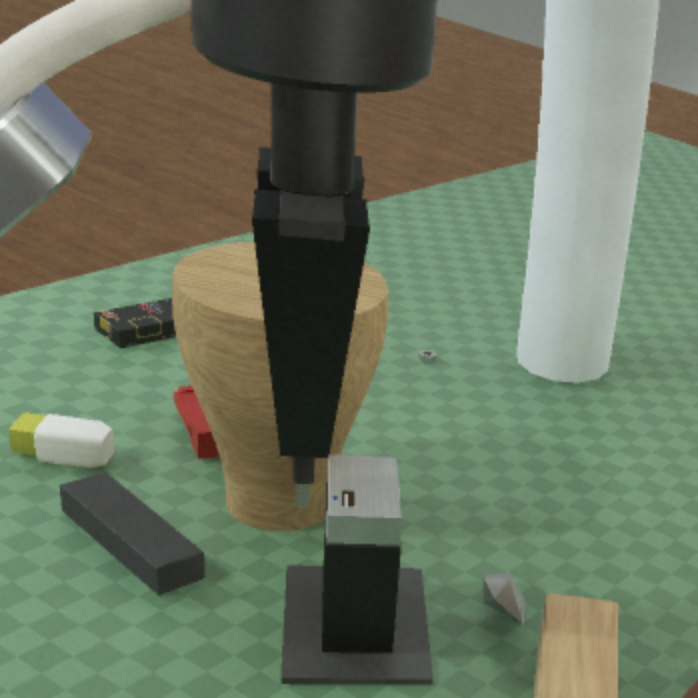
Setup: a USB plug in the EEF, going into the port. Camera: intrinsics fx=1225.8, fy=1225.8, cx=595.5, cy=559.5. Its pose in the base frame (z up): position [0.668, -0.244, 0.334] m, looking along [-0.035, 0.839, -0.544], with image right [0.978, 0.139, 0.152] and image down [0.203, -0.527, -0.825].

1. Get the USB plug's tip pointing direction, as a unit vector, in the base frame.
[0.00, 0.00, -1.00]
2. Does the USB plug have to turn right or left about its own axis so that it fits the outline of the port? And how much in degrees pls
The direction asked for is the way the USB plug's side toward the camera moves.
Can't tell exactly from this view: somewhere between 6° left and 23° right. A closer look or another angle would help.
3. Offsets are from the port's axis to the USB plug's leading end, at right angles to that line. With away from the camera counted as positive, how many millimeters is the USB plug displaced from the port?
-21.4 mm
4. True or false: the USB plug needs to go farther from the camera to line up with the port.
True
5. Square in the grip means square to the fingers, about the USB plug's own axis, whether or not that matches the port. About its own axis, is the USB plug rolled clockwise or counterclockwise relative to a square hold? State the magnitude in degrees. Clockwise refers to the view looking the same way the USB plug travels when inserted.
Can't tell exactly from this view: somewhere between 24° clockwise and 5° counterclockwise. A closer look or another angle would help.
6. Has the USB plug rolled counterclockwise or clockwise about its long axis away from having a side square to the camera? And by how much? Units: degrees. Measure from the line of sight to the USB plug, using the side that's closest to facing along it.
Hard to tell from this view: somewhere between 23° clockwise and 6° counterclockwise. A closer look or another angle would help.
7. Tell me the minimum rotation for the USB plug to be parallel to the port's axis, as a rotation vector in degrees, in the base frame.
[0, 0, 0]
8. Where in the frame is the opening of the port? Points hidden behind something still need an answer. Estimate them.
x=348, y=498
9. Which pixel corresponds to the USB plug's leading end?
x=302, y=500
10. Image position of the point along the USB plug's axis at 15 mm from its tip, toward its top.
x=303, y=465
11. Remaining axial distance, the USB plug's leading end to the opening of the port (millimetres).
11.5 mm
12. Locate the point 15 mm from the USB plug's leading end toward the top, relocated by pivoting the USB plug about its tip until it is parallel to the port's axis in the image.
x=303, y=465
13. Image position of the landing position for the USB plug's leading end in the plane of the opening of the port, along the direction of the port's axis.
x=302, y=525
